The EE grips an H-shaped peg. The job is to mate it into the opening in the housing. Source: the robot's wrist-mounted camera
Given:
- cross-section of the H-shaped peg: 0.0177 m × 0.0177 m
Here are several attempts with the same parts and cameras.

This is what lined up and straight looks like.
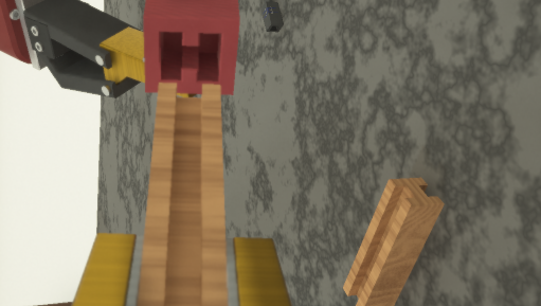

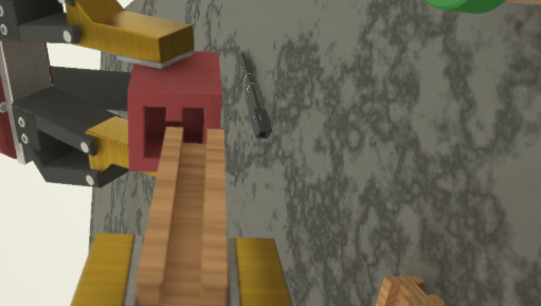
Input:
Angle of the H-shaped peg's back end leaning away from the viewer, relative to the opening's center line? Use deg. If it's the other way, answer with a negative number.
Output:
-6.3

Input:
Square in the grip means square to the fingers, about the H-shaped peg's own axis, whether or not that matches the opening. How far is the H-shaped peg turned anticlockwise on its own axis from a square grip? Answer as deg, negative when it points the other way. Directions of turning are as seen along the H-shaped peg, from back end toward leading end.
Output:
-0.1
